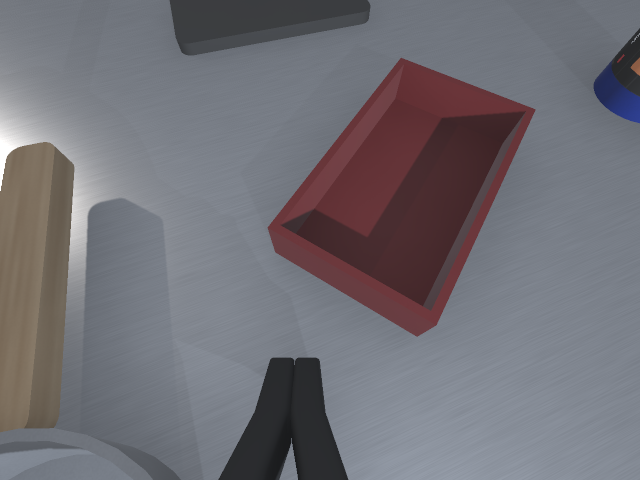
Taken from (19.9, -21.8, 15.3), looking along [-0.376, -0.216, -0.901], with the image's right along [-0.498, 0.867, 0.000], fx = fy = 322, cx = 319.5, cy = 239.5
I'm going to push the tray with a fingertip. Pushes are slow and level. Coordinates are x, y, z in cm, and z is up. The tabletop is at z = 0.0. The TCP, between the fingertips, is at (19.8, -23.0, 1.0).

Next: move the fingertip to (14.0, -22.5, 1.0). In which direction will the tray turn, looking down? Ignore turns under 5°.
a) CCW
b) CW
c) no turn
c

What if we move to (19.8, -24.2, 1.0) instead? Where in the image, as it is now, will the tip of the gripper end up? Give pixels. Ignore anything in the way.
(270, 360)

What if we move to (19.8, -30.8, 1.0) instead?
(152, 285)
